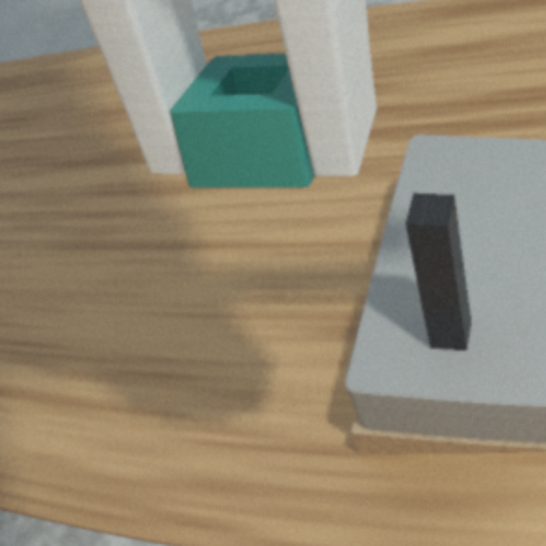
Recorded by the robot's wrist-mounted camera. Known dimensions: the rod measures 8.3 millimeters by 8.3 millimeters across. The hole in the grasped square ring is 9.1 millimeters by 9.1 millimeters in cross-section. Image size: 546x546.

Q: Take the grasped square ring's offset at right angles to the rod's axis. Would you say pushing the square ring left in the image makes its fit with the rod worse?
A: Yes
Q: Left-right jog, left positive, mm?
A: -24.4 mm
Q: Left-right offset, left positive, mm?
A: 24.4 mm
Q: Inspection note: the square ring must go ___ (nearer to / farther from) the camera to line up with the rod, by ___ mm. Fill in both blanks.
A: Farther from, 22.7 mm
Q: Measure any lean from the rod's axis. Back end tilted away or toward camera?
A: away
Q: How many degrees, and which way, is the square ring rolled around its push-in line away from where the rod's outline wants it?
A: 3° counterclockwise.
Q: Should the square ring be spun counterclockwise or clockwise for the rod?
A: Clockwise
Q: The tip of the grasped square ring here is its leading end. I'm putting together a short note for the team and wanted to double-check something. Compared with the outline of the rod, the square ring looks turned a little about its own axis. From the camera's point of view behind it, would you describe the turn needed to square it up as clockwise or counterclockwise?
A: Clockwise
